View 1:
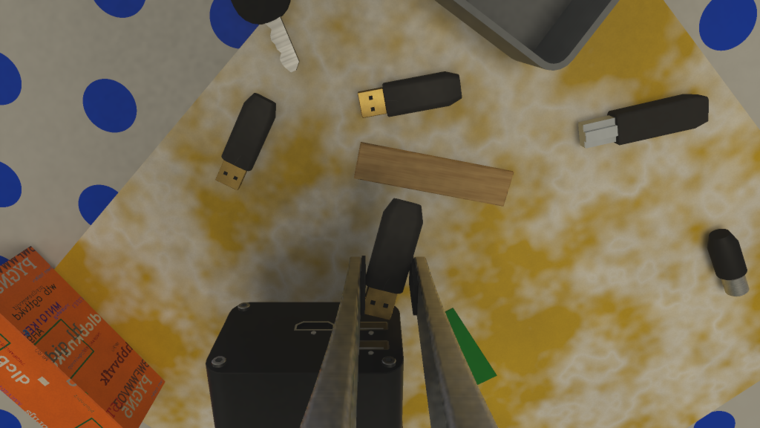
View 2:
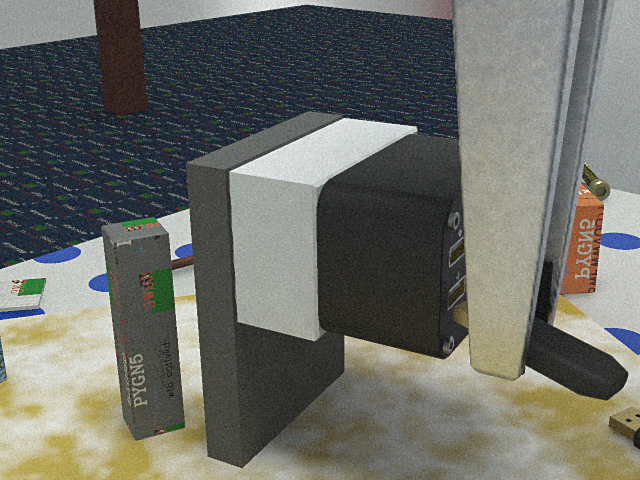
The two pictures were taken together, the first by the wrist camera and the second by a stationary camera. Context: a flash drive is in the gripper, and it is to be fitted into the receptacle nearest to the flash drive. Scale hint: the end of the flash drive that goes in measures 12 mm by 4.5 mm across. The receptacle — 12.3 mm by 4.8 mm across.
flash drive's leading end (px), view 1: [375, 314]
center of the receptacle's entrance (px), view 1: [371, 325]
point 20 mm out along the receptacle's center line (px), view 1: [371, 281]
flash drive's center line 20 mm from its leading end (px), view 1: [388, 269]
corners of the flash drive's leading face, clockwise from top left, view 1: [361, 309], [389, 316], [390, 320], [361, 313]
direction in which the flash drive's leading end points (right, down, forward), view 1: [-0.26, 0.94, 0.22]
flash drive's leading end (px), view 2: [464, 306]
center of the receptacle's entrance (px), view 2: [456, 292]
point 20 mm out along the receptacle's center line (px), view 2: [524, 306]
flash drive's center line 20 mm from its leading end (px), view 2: [524, 337]
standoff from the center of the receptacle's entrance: 3.4 mm
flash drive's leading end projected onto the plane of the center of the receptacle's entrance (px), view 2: [453, 303]
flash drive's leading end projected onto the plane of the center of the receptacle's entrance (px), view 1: [375, 321]
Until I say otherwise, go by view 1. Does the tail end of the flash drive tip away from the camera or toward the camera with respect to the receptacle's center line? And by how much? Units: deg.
9° away
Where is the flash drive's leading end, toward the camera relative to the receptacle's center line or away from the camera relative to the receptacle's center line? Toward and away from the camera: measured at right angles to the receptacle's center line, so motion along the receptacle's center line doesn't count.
away
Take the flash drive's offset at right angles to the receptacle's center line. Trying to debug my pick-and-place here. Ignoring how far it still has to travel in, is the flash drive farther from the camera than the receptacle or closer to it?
Farther
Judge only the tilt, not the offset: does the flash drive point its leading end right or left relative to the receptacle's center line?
left
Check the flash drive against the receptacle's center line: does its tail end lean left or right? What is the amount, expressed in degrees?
15° right
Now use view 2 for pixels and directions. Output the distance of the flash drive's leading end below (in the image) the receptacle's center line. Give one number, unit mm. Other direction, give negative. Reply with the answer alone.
+3.3
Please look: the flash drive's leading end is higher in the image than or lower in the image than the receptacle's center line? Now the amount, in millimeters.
3.3 mm lower
